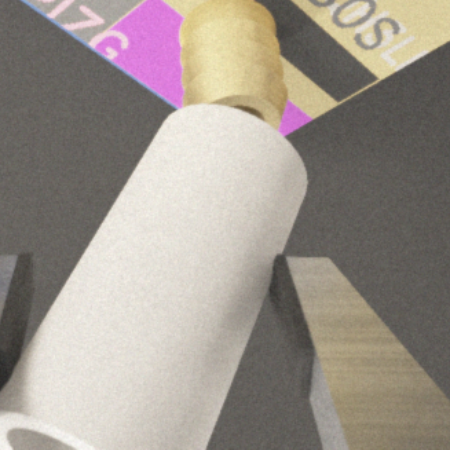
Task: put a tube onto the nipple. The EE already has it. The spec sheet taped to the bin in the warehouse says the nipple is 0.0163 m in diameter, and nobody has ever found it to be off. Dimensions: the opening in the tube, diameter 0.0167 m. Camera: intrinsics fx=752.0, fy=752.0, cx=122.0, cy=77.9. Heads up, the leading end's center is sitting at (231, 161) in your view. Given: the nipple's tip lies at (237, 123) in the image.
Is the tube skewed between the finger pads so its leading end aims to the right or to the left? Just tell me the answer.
Right
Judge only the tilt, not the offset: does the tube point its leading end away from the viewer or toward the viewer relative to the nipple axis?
Away
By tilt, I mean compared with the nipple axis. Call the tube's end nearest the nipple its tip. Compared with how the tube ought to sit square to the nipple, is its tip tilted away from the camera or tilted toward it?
Away from the camera
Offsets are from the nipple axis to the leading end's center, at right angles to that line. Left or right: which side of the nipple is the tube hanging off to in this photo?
left
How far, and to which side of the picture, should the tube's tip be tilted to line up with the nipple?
24.3° to the left
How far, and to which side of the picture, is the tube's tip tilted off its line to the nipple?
24.3° to the right
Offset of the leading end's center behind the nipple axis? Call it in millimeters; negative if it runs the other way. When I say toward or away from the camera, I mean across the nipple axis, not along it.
-0.5
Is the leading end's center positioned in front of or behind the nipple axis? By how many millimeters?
In front, 0.5 mm
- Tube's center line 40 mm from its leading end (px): (103, 417)
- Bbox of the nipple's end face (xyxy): [195, 94, 280, 150]
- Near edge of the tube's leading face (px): (227, 105)
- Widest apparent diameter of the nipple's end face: 85 px
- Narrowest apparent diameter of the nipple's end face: 56 px
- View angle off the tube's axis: 51.2°
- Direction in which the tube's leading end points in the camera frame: [0.44, -0.63, 0.64]
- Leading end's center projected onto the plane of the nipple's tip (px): (227, 122)
